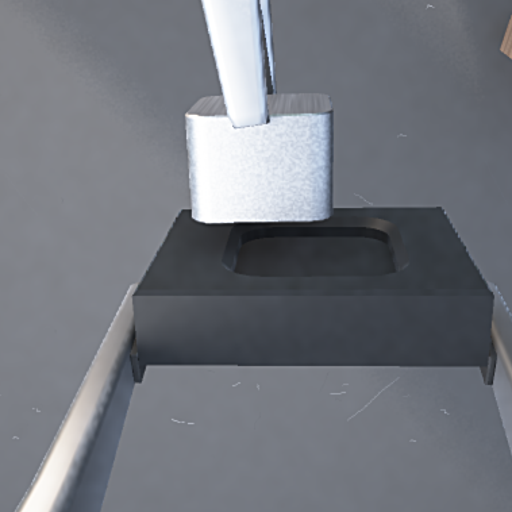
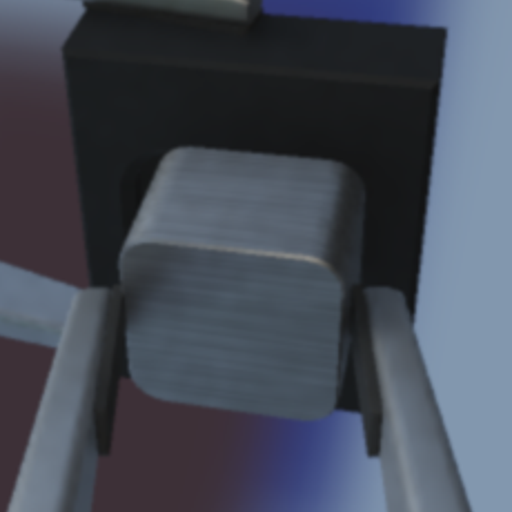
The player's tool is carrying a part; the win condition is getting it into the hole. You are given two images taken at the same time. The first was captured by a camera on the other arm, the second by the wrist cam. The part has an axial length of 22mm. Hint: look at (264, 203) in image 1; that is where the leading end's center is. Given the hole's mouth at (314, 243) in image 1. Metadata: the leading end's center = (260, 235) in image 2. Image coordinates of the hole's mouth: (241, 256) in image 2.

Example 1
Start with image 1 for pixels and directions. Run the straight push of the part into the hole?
No. Shift the part 11 mm right and 5 mm towards the camera. Then push it straight in.

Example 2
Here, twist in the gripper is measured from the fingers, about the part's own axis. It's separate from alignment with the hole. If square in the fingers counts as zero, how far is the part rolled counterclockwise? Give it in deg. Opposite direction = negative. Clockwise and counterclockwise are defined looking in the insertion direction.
1
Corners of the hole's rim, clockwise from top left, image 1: (242, 219), (386, 218), (404, 272), (227, 273)
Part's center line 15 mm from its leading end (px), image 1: (262, 137)
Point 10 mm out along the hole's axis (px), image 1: (314, 200)
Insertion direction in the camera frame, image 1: [0.03, 0.93, 0.36]
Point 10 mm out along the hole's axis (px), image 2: (228, 296)
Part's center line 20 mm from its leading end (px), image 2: (233, 324)
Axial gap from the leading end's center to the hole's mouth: 8 mm
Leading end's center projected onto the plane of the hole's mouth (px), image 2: (270, 204)
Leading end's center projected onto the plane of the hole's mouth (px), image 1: (265, 236)
